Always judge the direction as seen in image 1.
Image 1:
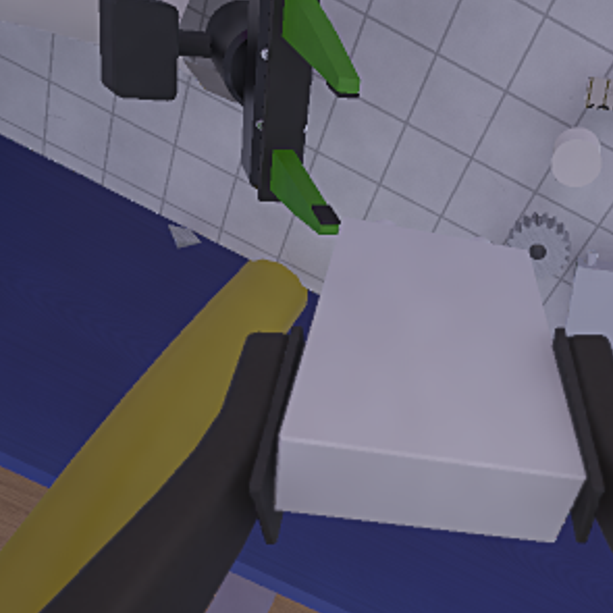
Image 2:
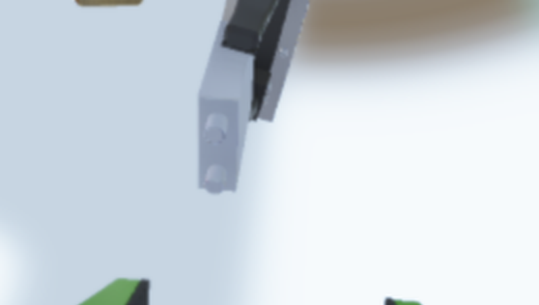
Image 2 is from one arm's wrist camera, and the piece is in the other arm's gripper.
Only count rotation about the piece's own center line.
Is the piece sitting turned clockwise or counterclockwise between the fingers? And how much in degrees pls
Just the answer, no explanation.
11 degrees clockwise

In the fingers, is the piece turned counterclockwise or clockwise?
clockwise
